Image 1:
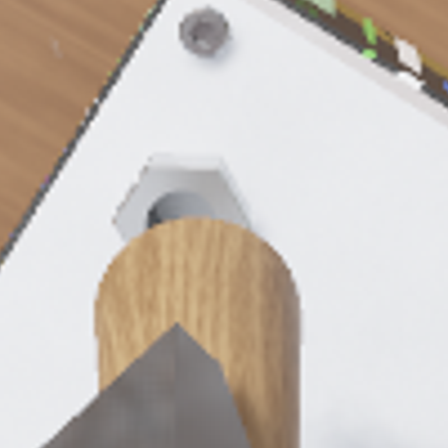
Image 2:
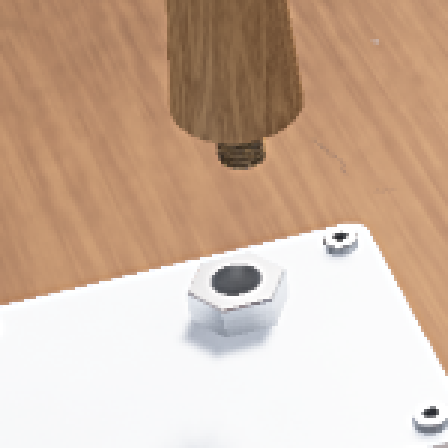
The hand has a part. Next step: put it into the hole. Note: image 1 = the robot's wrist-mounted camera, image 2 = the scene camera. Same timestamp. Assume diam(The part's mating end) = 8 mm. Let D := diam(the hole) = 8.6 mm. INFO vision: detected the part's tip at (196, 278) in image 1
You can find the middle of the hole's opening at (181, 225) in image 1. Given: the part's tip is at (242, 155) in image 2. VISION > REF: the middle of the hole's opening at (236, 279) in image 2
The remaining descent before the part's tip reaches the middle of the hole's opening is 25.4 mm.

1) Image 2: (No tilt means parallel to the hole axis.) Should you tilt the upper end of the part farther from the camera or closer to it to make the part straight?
farther
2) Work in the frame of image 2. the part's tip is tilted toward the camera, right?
no
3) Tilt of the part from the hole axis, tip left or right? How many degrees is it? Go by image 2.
left, 1.1 deg
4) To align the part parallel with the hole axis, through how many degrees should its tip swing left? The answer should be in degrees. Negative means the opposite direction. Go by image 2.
-1.1
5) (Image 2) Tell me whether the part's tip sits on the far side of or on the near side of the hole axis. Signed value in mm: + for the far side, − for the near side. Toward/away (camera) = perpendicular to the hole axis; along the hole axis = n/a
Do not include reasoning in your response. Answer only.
-1.6
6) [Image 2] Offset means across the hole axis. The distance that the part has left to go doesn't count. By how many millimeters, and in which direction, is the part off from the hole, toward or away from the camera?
1.6 mm toward the camera
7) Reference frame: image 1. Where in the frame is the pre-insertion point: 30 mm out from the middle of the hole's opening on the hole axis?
(159, 305)
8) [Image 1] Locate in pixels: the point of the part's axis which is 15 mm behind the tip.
(198, 331)
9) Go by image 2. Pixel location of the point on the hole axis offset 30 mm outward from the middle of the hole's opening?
(216, 128)
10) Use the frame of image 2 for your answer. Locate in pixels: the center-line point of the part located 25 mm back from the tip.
(229, 29)
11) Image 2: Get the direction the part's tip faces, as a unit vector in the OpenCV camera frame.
[-0.02, 0.75, 0.66]
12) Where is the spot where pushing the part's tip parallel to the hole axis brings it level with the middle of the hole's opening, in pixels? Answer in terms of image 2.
(258, 282)
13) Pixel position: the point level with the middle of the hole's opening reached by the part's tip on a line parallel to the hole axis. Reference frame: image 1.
(211, 213)
